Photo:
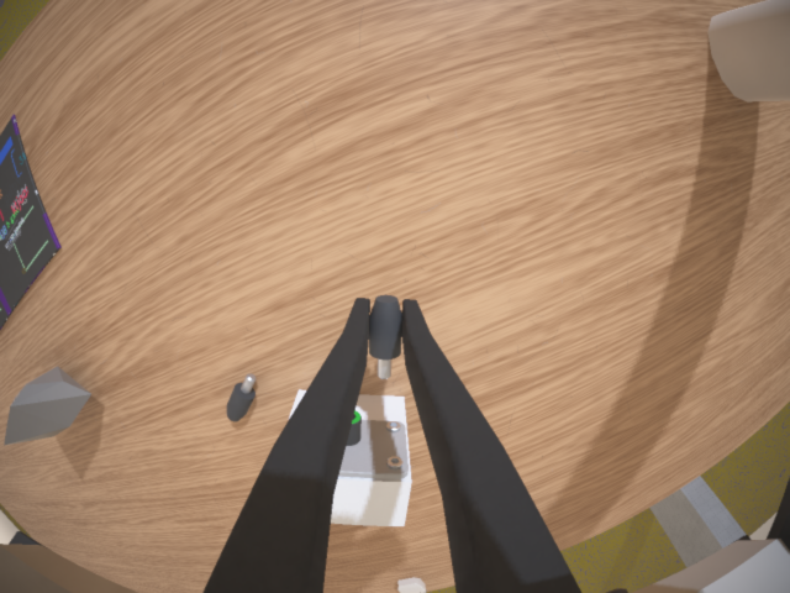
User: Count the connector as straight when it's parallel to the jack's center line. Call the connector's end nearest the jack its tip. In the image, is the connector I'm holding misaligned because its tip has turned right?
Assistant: Yes
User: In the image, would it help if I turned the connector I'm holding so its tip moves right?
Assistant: No
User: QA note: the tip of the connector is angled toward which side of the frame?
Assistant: Right
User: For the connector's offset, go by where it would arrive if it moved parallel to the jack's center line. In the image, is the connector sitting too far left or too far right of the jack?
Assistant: Right
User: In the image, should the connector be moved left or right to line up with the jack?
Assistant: Left
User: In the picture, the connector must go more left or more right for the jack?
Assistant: More left
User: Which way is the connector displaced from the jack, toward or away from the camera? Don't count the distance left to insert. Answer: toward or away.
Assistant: away
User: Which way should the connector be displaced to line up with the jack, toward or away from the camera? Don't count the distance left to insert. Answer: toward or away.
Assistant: toward
